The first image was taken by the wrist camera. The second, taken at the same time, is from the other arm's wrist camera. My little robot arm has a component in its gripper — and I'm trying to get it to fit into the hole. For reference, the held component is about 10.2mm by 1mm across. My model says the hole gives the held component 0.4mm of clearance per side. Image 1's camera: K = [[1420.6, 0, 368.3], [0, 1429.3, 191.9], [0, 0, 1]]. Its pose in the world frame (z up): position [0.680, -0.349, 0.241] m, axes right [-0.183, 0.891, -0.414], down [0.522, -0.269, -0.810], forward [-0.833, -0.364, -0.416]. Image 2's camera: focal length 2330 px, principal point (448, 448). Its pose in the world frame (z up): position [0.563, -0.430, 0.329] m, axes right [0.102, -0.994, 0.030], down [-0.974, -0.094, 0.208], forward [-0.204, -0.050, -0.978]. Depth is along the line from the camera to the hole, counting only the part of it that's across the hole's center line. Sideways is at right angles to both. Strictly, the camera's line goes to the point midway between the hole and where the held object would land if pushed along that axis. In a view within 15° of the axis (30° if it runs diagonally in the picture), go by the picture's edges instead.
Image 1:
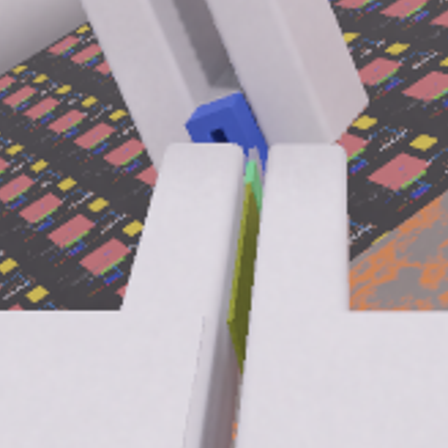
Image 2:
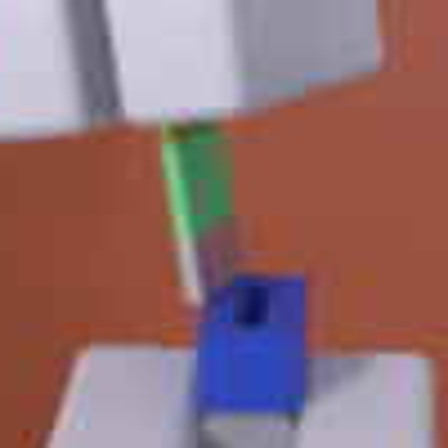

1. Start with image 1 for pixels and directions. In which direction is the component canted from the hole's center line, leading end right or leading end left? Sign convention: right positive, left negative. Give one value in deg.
-9

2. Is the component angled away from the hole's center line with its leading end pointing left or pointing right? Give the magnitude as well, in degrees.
left, 9°

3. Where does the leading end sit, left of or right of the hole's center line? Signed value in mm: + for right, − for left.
4

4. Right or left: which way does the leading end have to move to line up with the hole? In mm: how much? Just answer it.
left, 4 mm

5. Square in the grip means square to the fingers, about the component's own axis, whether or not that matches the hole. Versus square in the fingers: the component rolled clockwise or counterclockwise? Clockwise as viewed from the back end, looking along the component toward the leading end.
counterclockwise

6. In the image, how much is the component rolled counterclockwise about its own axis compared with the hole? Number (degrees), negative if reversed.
-12

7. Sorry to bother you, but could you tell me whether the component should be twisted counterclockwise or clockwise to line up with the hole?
Counterclockwise

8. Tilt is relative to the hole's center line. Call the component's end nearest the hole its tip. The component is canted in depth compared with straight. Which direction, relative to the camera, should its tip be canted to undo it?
Toward the camera

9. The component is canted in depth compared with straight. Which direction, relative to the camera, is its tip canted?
Away from the camera

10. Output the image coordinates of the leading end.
(262, 186)

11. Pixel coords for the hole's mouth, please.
(234, 172)

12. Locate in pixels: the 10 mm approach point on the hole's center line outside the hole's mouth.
(213, 207)

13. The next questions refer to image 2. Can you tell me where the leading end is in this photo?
(217, 286)

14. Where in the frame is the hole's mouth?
(254, 303)

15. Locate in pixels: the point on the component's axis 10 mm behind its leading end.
(192, 135)

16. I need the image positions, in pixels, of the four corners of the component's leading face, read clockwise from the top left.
(187, 302), (231, 271), (245, 270), (201, 301)

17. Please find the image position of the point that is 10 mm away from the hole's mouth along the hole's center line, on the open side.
(256, 150)

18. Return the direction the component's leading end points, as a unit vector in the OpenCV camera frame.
[0.14, 0.96, 0.24]

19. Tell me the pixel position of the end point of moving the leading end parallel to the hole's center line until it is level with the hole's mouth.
(217, 291)

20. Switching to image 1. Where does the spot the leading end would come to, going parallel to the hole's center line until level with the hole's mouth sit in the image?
(263, 185)
